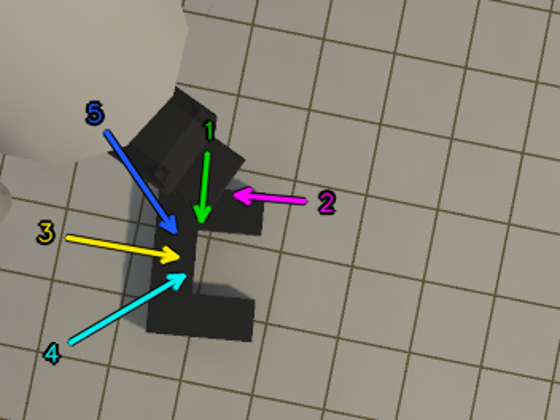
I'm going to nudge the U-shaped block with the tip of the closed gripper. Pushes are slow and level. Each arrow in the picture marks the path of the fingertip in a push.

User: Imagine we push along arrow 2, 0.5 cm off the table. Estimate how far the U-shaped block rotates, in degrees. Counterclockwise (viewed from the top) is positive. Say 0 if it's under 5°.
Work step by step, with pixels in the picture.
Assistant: The push goes from (304, 201) to (236, 195).
In the picture, it goes mostly left.
The center of mass is at (198, 262).
The push's line passes above the center of mass.
Pushing left, above the center of mass, turns it counterclockwise.
Answer: 17
